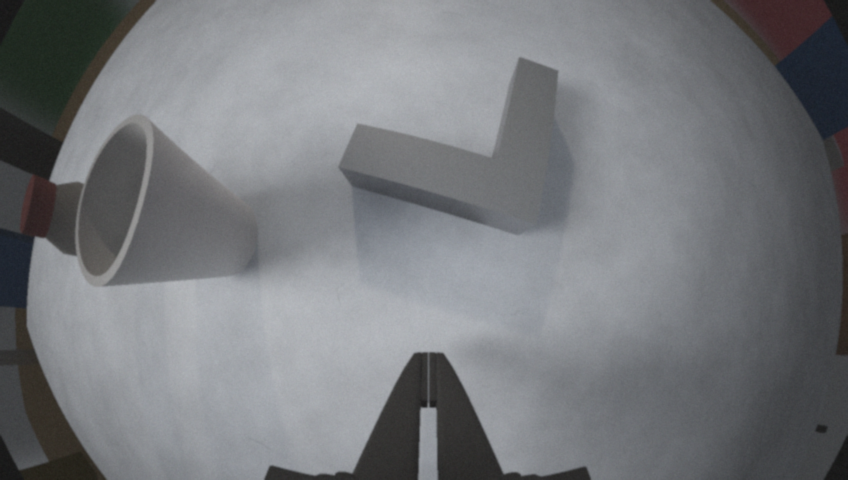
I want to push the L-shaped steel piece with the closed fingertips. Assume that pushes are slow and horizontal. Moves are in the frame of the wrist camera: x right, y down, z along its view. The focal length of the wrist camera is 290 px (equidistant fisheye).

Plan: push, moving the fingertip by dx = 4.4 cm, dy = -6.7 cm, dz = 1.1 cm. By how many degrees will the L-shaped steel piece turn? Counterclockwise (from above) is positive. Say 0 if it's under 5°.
17

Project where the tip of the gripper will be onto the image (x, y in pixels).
(528, 192)

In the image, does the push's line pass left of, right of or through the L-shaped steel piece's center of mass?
Right of it

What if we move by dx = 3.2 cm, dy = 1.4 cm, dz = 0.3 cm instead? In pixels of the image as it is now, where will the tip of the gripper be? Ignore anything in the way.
(501, 379)

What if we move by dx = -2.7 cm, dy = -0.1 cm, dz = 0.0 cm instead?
(362, 351)

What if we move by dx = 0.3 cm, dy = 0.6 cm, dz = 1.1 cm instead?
(434, 359)
